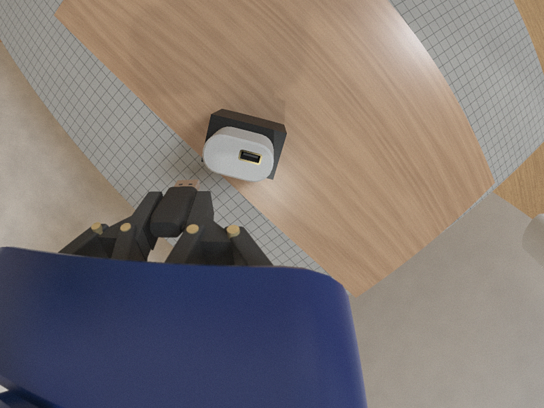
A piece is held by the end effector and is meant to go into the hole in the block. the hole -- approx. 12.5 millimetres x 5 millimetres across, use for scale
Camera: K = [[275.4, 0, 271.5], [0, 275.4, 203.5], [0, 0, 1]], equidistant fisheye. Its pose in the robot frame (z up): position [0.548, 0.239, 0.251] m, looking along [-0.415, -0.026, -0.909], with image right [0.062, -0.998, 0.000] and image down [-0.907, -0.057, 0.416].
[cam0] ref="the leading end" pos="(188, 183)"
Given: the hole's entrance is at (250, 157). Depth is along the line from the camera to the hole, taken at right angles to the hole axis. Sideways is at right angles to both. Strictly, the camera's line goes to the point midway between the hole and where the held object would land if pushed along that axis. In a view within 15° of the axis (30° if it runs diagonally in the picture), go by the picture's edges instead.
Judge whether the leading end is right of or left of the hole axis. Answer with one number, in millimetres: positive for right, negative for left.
-23.5

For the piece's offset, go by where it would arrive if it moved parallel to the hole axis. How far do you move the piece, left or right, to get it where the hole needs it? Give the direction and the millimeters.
23.5 mm right

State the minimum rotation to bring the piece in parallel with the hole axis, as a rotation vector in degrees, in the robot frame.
[-2, 5, 0]

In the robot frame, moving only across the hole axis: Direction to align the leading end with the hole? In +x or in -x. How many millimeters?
+x, 5.4 mm

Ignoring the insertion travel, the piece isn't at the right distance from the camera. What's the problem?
It's too far from the camera.

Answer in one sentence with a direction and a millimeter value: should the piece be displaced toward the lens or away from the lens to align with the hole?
It should be displaced 18.6 mm toward the lens.

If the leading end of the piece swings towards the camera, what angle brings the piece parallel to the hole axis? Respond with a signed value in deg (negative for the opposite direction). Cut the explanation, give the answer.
-4

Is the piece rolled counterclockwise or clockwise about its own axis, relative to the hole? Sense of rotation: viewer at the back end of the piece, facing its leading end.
counterclockwise

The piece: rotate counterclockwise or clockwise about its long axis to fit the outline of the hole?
clockwise

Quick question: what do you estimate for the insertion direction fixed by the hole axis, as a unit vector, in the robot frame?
[0.00, 0.00, -1.00]

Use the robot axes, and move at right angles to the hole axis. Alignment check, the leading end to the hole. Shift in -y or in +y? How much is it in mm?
-y, 29.5 mm

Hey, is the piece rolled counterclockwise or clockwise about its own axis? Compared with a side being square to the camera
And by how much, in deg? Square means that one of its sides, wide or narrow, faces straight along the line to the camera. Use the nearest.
counterclockwise, 33°

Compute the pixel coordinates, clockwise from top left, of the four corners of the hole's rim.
(241, 151), (260, 155), (258, 163), (239, 158)

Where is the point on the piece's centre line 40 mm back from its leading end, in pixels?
(166, 227)

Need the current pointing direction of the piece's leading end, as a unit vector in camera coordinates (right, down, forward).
[-0.03, -0.50, 0.86]

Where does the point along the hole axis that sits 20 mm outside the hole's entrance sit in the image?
(247, 166)

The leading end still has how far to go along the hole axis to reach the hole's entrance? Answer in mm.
37.8 mm

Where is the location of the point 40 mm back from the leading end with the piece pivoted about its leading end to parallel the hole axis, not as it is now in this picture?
(162, 218)

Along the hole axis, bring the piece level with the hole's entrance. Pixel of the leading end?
(204, 163)
